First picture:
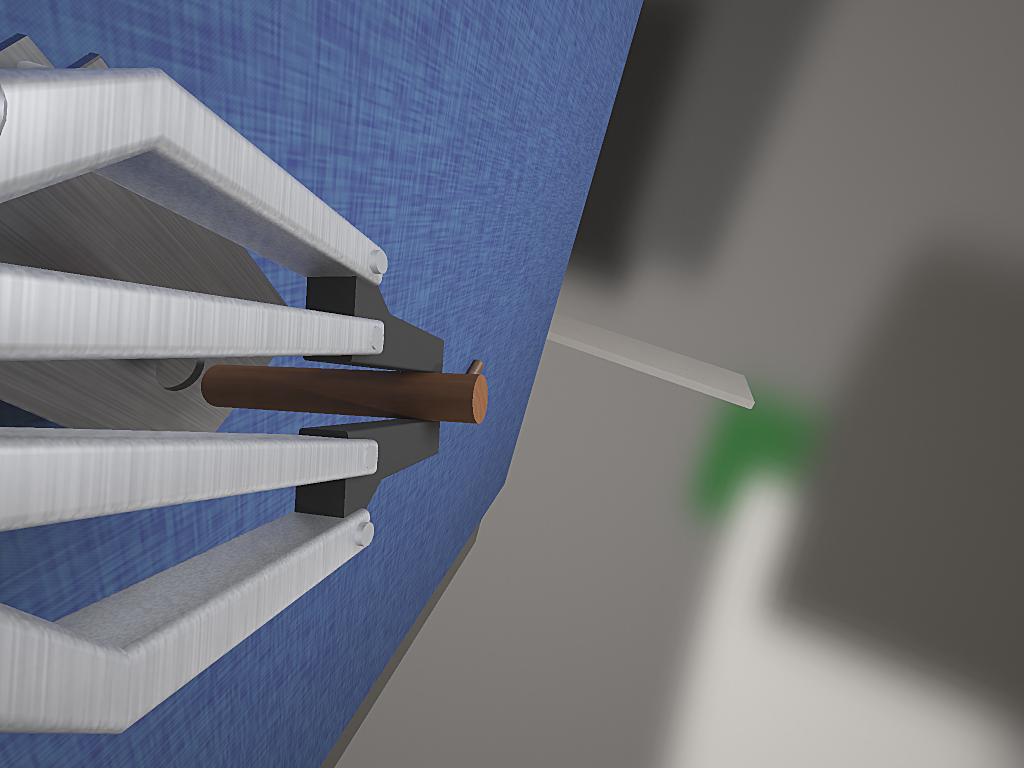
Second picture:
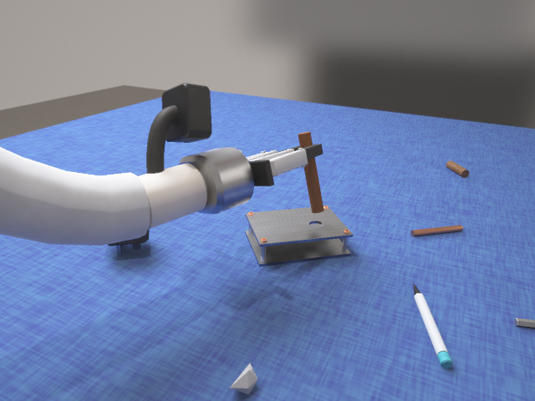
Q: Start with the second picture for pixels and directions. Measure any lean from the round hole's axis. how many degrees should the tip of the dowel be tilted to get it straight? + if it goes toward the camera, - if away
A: -10°
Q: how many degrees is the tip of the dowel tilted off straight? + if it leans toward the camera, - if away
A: +10°
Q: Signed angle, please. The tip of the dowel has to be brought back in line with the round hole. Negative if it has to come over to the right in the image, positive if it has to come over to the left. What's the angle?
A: 14°
